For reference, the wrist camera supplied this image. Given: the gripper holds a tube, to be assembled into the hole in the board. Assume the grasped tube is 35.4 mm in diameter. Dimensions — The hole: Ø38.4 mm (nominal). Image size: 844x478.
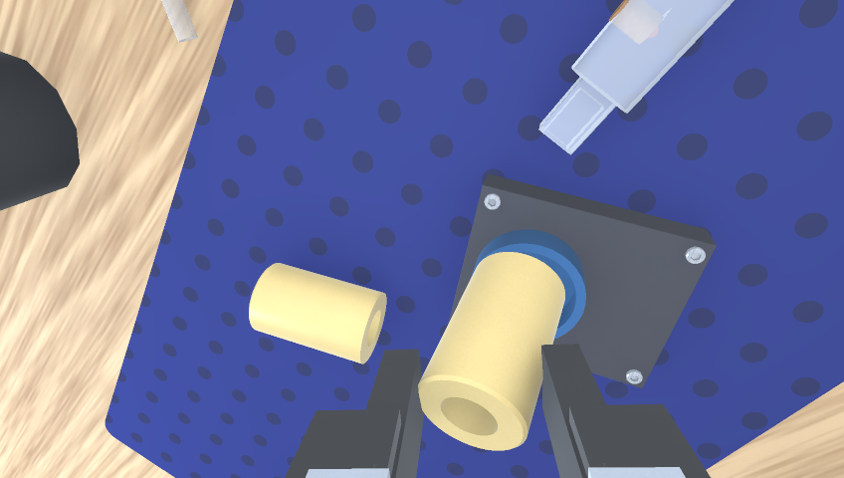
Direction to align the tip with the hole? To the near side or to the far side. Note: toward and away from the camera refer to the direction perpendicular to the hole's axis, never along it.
far side
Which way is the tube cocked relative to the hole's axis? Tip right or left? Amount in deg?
right, 8 degrees
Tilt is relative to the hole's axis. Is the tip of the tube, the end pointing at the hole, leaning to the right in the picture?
Yes
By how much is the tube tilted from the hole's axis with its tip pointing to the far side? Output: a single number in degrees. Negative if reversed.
-15
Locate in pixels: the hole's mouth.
x=525, y=295
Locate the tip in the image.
x=518, y=288
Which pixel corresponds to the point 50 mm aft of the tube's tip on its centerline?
x=476, y=395
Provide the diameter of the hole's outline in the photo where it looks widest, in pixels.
99 px
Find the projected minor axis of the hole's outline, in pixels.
83 px
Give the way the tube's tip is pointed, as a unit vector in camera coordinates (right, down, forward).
[0.40, -0.60, 0.69]
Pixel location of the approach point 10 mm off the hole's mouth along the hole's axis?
x=523, y=309
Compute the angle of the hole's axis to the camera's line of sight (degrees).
31 degrees
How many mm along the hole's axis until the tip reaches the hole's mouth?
5.3 mm
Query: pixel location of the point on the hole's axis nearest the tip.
x=524, y=302
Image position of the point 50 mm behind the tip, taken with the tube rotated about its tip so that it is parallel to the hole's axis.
x=503, y=373
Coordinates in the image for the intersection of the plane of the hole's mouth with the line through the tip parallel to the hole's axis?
x=519, y=281
